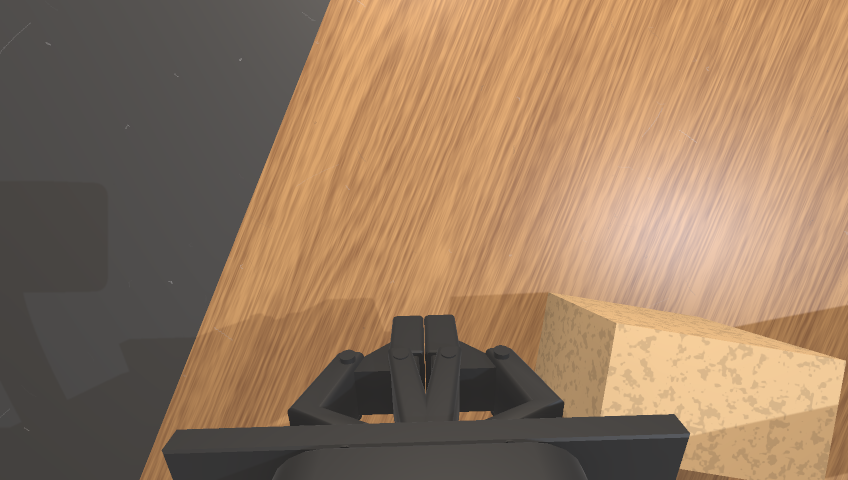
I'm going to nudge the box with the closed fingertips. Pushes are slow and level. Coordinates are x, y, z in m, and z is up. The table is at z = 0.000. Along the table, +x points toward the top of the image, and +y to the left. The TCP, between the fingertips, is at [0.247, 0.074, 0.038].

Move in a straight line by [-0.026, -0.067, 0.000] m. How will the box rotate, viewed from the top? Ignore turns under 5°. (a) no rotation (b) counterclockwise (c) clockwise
b

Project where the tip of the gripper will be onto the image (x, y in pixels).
[613, 411]

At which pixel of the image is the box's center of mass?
[657, 371]
